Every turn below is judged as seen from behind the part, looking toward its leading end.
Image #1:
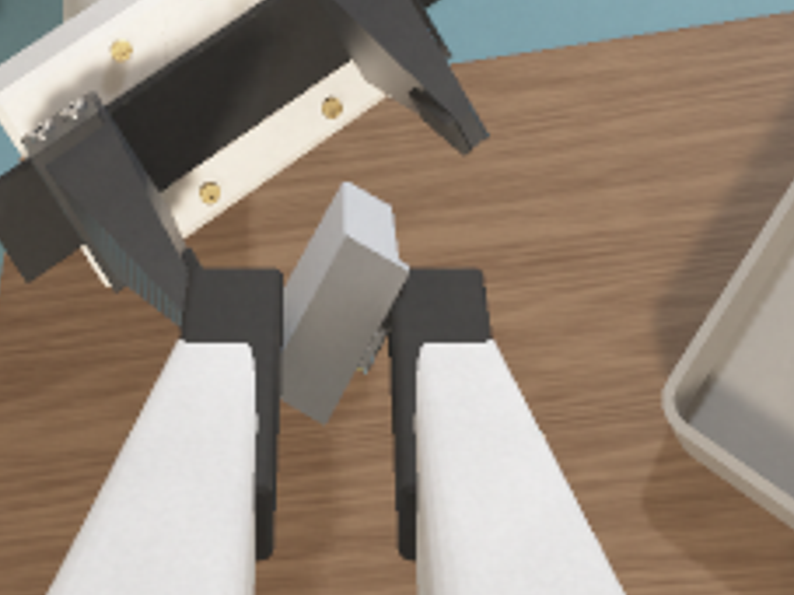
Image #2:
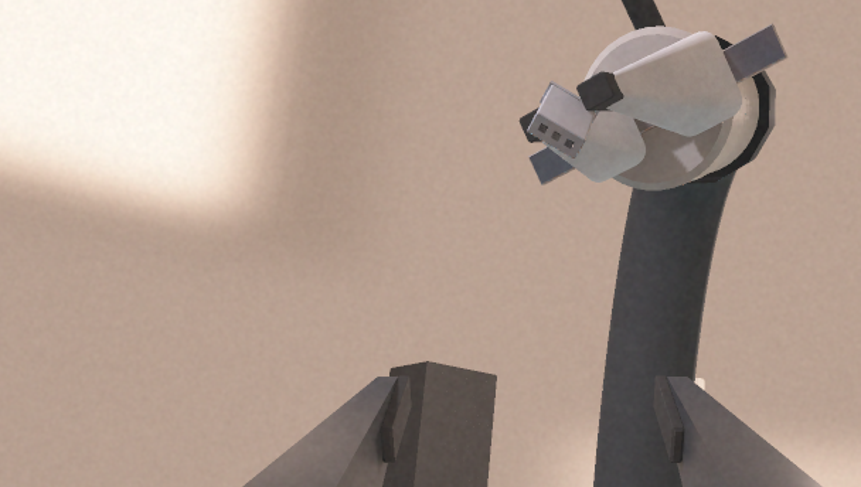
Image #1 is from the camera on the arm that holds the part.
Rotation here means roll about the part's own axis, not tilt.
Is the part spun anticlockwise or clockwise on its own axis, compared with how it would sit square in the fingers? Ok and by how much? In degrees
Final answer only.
clockwise, 30°

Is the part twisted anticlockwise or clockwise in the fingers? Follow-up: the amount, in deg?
clockwise, 30°
